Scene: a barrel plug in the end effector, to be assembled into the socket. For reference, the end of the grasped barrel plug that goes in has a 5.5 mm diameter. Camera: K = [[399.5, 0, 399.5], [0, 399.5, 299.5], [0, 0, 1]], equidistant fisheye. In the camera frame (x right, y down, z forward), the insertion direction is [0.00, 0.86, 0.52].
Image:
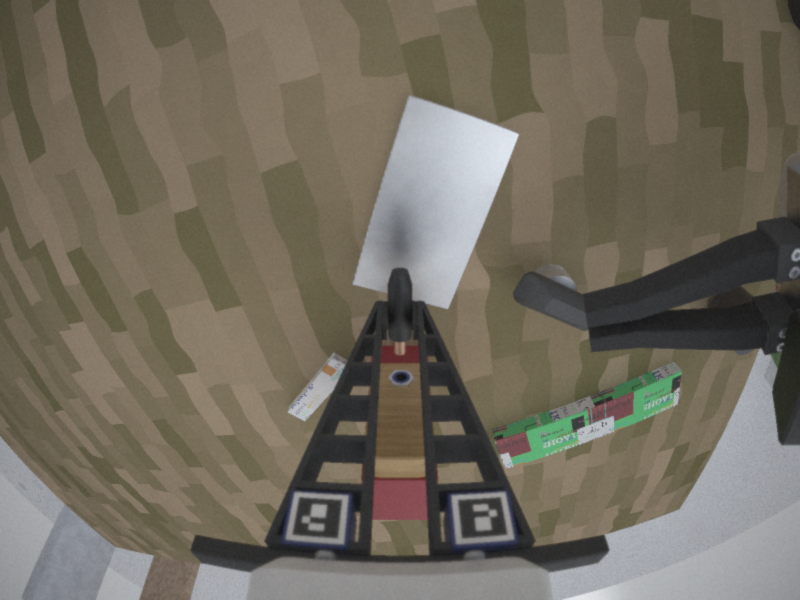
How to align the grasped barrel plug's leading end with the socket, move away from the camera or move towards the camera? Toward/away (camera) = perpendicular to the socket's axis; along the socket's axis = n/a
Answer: Towards
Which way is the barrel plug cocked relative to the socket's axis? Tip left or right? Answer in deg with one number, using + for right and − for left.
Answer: 0
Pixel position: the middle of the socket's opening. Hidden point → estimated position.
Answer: (401,377)
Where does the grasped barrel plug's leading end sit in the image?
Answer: (399,352)
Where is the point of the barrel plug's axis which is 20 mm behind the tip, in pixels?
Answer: (399,320)
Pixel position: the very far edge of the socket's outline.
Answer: (401,373)
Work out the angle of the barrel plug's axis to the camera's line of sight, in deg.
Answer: 51
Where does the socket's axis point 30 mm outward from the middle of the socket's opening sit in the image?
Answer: (401,330)
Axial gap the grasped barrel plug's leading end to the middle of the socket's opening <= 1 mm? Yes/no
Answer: No
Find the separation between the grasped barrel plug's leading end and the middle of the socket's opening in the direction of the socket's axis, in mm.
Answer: 13.3
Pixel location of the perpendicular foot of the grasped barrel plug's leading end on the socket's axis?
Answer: (401,357)
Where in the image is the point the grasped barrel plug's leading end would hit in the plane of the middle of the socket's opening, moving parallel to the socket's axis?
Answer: (399,372)
